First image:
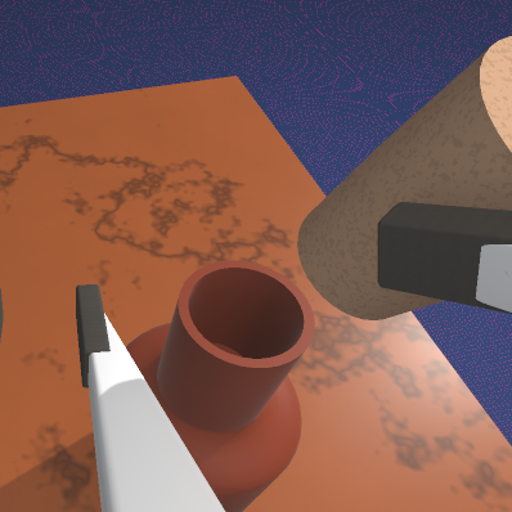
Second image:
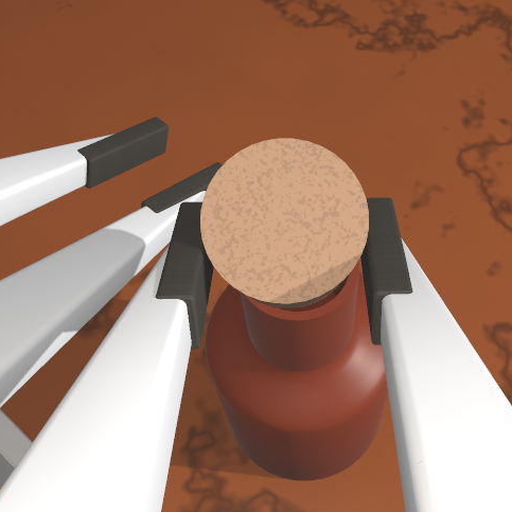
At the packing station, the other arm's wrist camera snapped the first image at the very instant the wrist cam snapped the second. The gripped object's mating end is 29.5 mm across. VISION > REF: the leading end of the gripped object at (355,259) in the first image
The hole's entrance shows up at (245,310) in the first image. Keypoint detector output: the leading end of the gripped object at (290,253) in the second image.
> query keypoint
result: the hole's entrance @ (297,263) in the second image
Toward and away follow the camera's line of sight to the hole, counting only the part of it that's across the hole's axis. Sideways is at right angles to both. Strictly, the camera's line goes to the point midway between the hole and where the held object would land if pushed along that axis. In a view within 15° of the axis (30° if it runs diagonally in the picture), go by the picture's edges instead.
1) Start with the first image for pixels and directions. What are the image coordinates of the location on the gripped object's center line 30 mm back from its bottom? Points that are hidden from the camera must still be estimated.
(504,171)
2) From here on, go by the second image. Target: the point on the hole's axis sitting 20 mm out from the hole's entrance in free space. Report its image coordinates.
(295,228)
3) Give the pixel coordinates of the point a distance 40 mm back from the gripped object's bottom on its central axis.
(284,219)
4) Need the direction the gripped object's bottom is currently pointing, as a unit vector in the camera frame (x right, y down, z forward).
[0.01, 0.18, 0.98]
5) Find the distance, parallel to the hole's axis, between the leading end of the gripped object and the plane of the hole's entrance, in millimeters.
34.6 mm
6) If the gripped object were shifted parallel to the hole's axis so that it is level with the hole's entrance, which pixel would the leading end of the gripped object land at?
(294,313)
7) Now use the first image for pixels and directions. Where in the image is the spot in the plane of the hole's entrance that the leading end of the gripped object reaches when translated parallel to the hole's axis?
(294,349)
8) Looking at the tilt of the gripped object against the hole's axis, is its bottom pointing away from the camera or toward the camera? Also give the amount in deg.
away, 4°
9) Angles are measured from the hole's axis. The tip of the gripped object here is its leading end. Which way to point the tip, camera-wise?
Toward the camera.
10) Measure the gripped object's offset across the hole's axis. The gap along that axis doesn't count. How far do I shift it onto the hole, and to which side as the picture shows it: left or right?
15.2 mm to the left
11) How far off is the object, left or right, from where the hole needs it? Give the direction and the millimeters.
15.2 mm right
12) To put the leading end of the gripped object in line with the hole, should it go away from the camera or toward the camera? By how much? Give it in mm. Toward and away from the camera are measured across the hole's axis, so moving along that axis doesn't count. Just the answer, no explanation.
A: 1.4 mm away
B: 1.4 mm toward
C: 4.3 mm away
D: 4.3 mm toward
C
